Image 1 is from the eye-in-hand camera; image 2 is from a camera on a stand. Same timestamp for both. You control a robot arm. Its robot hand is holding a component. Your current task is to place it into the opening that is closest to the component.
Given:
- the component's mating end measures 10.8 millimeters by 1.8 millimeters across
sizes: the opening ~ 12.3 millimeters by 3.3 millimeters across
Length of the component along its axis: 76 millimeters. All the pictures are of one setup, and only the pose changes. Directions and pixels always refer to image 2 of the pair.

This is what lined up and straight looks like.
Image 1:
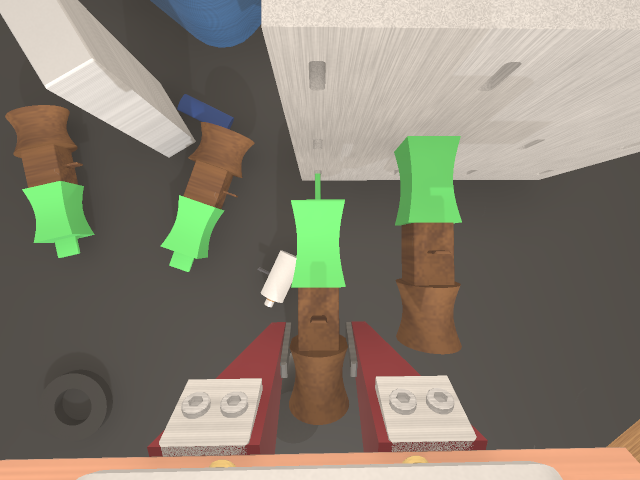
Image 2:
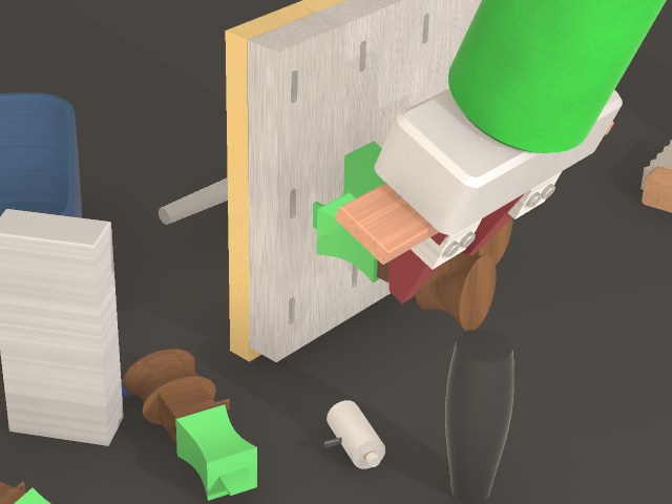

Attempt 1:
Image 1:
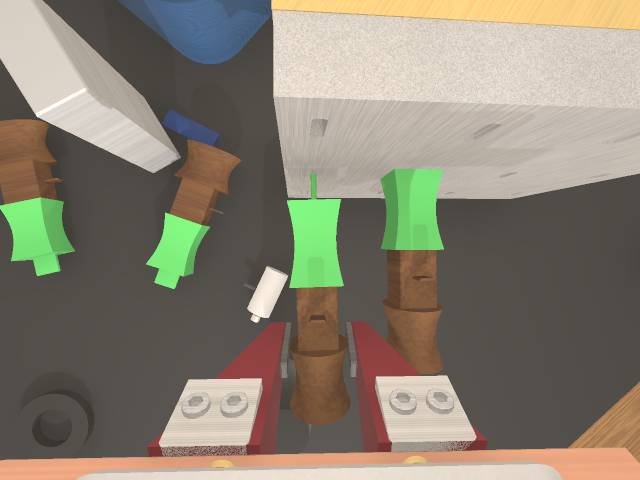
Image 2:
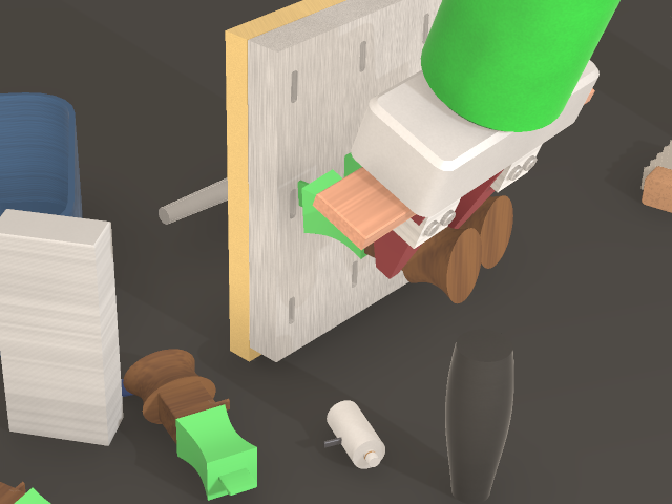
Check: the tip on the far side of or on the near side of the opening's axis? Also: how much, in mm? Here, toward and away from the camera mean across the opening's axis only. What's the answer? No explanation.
2 mm to the near side
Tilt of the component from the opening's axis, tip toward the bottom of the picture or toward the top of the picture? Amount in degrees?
1.3° down
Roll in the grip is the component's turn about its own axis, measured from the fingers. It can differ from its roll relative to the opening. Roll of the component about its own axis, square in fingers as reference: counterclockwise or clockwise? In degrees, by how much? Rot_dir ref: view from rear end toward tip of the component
0.0°
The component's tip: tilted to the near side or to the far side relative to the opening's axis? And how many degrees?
0.8° to the near side
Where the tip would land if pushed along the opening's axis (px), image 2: (295, 190)
